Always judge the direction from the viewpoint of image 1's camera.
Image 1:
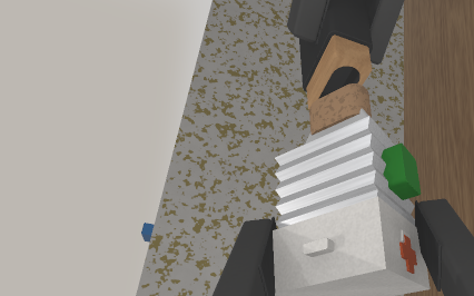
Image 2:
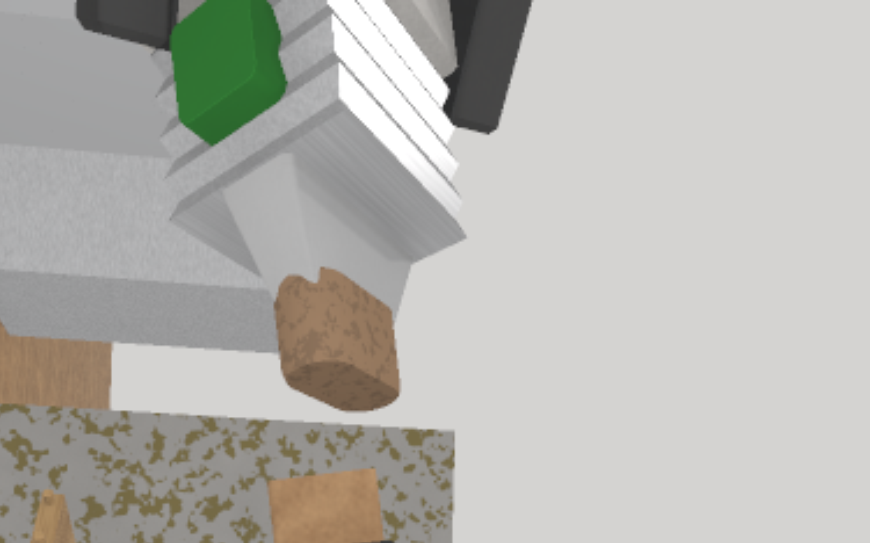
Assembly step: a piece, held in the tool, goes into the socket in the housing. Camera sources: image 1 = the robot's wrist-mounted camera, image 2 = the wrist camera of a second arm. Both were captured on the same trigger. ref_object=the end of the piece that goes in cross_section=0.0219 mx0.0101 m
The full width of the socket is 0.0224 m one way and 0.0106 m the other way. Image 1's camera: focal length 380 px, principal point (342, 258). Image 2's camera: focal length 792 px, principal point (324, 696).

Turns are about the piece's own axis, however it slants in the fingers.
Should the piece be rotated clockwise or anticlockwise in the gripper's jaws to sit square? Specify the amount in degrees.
28.3° clockwise
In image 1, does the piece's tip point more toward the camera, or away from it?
Away
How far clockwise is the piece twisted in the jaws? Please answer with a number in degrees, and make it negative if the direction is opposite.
-28.3
